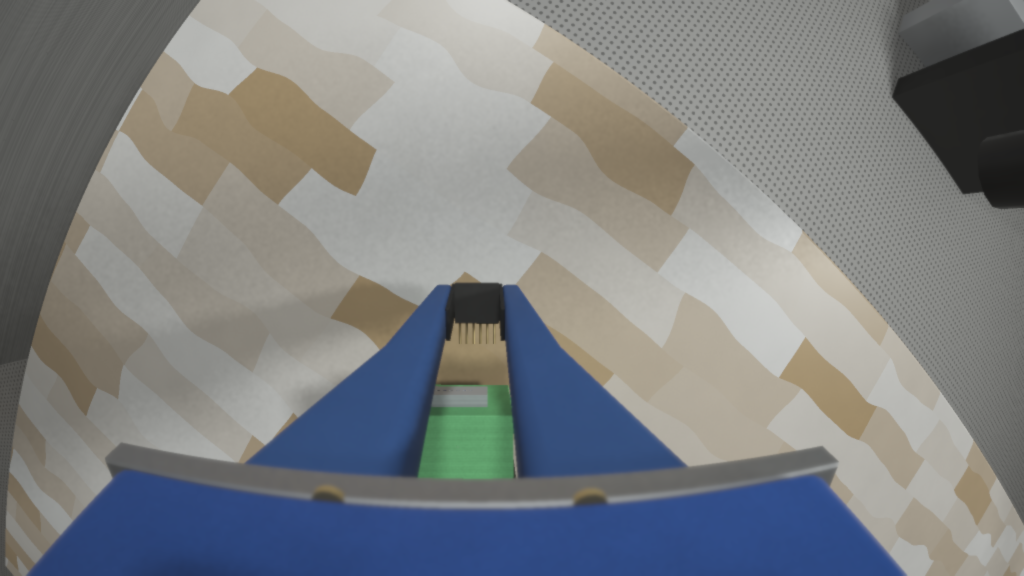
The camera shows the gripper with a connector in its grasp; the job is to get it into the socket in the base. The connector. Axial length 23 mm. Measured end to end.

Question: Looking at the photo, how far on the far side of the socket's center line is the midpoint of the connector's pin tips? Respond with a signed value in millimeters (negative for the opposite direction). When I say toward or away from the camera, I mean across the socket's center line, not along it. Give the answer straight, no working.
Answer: -1.1

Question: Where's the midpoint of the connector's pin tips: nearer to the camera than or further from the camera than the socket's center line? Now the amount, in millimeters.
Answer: Nearer, 1.1 mm

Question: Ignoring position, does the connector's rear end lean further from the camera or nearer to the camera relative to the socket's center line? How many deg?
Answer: 0°
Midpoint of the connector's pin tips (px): [477, 343]
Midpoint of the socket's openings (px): [454, 390]
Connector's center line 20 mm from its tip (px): [476, 290]
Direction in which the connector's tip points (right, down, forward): [0.00, 1.00, 0.06]
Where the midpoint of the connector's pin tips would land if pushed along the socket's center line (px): [477, 391]
